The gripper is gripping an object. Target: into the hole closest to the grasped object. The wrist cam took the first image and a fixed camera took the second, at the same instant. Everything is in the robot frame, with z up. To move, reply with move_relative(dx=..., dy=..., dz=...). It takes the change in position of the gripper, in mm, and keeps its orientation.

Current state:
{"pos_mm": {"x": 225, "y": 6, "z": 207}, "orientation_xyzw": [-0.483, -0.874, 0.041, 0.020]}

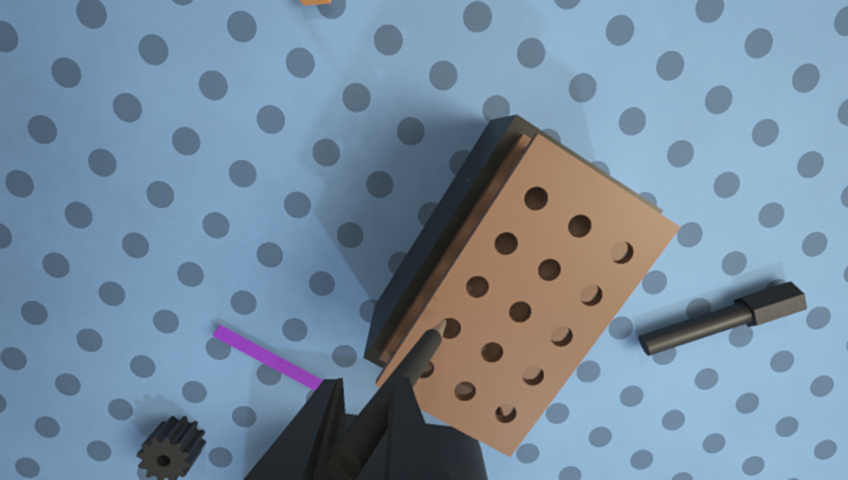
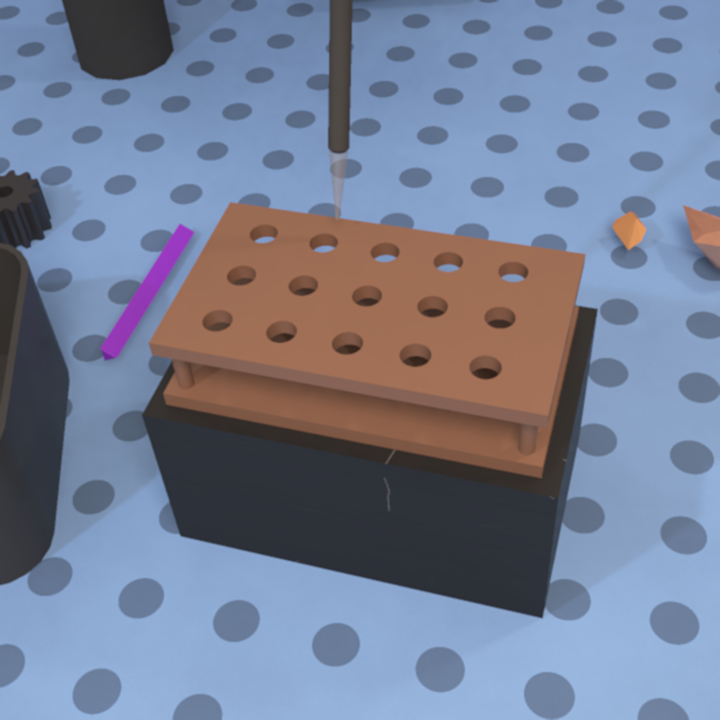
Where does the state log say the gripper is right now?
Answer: {"x": 225, "y": 6, "z": 207}
